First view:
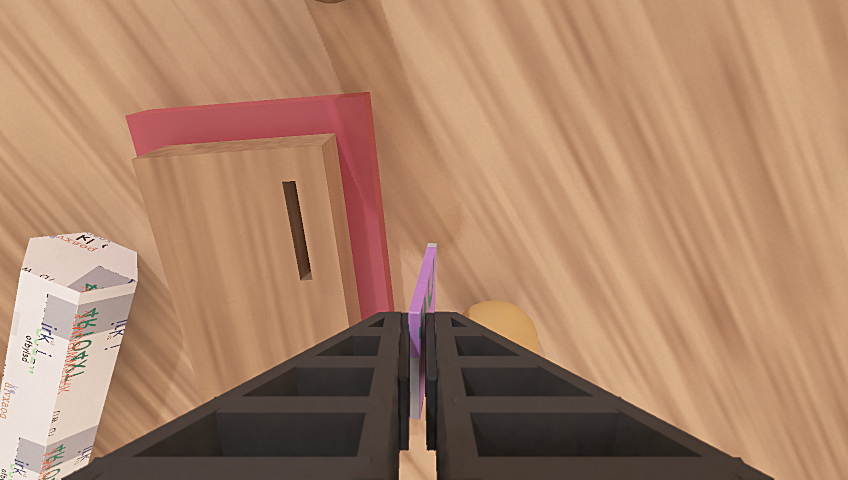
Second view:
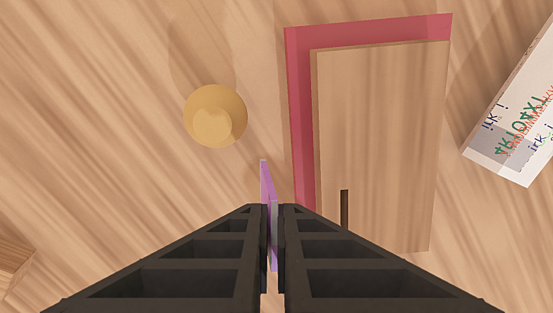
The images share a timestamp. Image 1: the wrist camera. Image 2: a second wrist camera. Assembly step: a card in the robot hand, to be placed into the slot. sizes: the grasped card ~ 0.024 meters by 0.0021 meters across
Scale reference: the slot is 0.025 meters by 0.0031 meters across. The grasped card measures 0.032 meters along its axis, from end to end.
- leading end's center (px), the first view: x=432, y=288
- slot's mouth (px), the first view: x=297, y=232
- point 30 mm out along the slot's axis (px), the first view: x=254, y=291
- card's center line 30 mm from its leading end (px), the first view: x=415, y=362
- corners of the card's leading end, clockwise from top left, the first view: x=428, y=242, x=437, y=243, x=435, y=331, x=427, y=330
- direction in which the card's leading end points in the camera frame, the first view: [0.13, -0.38, 0.92]
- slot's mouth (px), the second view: x=344, y=218
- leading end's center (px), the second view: x=262, y=188
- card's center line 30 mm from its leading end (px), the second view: x=273, y=234
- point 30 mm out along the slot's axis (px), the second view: x=368, y=269
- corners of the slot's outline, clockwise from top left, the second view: x=340, y=189, x=348, y=189, x=348, y=244, x=340, y=244
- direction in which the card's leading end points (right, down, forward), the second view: [-0.13, -0.35, 0.93]
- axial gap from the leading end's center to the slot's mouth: 0 mm
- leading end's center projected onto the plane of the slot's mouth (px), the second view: x=262, y=188
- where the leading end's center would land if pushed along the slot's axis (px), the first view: x=432, y=287

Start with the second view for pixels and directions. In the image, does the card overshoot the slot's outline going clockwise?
Yes.

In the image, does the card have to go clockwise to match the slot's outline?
No.

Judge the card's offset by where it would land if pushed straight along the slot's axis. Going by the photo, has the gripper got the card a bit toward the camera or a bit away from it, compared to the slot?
A bit toward the camera, 22 mm.

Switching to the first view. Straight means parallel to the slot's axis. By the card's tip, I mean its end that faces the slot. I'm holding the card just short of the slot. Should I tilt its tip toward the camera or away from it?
Away from the camera.

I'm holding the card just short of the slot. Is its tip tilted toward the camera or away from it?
Toward the camera.

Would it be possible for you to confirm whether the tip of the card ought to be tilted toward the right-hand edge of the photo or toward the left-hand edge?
It ought to be tilted toward the left-hand edge.

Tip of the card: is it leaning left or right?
Right.
